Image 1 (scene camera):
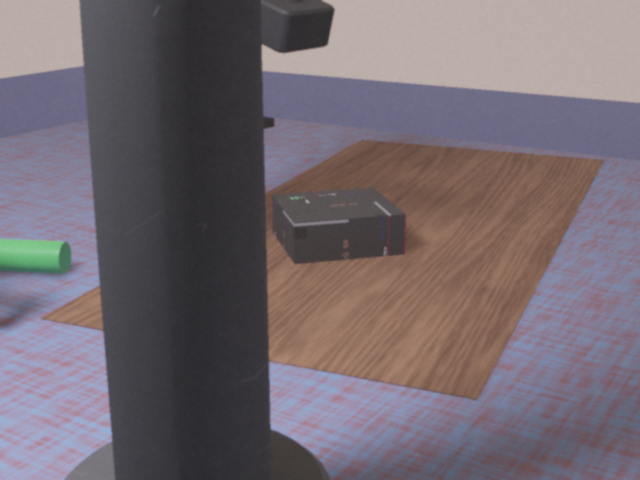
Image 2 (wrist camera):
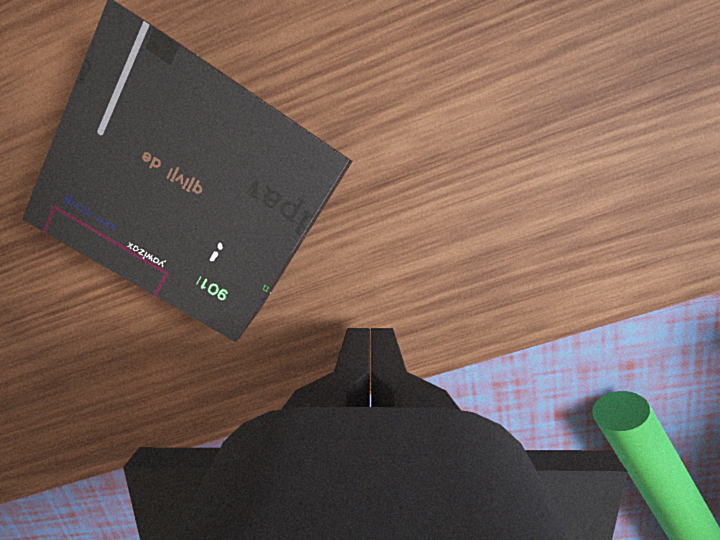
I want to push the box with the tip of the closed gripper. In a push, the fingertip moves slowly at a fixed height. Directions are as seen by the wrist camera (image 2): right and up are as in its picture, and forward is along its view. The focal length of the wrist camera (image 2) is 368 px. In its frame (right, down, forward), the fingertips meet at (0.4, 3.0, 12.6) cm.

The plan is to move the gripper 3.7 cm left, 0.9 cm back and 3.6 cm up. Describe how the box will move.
It slides along with almost no turn.

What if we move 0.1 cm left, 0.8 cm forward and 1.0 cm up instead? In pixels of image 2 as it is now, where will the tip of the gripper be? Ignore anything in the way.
(367, 324)
